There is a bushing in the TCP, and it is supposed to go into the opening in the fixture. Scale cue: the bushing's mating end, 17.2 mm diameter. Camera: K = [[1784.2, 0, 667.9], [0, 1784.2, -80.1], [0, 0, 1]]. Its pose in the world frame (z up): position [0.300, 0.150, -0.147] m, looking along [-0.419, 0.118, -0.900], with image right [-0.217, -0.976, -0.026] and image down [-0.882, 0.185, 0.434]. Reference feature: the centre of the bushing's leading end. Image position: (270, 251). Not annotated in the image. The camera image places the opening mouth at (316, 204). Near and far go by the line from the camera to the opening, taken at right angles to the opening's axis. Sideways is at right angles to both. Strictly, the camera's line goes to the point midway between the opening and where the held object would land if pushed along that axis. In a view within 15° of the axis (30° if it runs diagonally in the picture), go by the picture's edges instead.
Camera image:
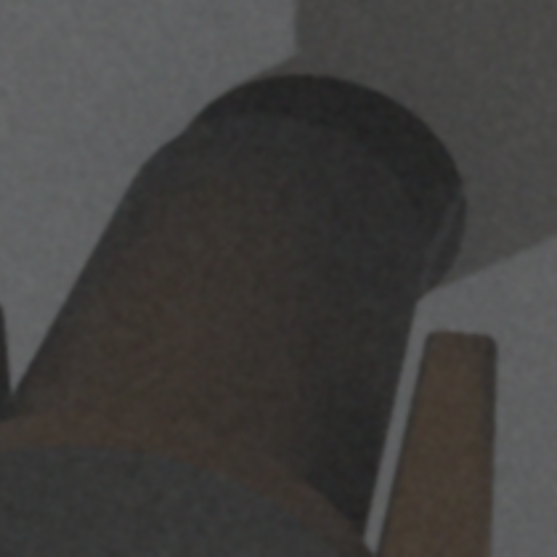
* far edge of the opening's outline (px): (275, 316)
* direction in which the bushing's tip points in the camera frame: [-0.01, -0.35, 0.93]
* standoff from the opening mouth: 3.9 mm

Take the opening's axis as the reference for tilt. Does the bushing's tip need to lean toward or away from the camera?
It needs to lean toward the camera.

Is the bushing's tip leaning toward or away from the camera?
It's leaning away from the camera.
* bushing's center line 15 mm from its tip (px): (208, 416)

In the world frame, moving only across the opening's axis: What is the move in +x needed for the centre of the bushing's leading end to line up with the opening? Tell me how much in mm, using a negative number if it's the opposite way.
0.1
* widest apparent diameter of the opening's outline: 304 px
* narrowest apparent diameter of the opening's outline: 245 px
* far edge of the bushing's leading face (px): (227, 372)

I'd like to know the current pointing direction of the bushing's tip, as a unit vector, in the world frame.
[-0.08, 0.05, -1.00]

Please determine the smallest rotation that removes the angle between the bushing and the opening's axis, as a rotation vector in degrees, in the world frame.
[-3, -4, 0]
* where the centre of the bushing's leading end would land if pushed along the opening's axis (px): (286, 211)

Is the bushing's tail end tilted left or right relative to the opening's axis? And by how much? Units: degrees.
0°
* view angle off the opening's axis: 37°

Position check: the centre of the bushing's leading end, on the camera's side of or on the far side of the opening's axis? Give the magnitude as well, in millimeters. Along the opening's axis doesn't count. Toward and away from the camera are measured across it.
far side, 1.1 mm

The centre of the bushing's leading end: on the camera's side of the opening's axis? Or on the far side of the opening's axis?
far side
